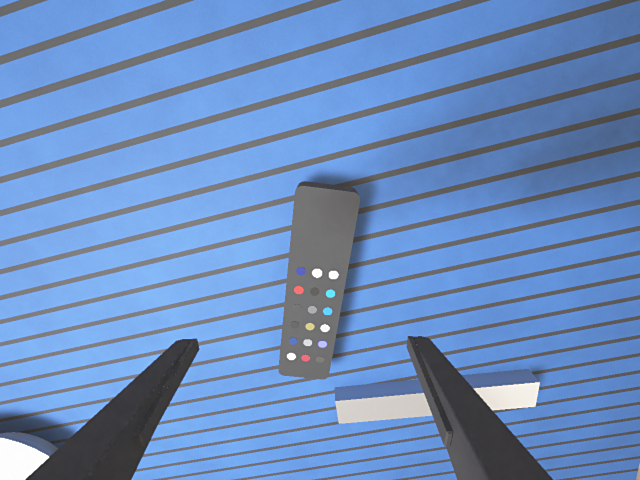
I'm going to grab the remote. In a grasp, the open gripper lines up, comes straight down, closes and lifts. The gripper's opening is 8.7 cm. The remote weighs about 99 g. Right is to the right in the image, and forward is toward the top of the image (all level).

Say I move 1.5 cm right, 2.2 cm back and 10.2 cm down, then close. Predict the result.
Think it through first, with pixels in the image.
Open fingertips: (275, 273) and (387, 272)
Their height above the table: 0.6 cm
Way in: clear.
The fingers overlap it by 1.2 cm from their tips.
Width at the pads: 4.5 cm
Once gripped, the pads press on it about 10° from head-on.
Weight: about 99 g
Center of mass: (314, 290), 1.4 cm horizontally from the middle of where it's gripped
The pads can hold that.
Answer: It's held firmly, and lifts cleanly.

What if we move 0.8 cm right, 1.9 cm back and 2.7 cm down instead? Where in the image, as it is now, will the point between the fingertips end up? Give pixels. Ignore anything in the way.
(320, 335)
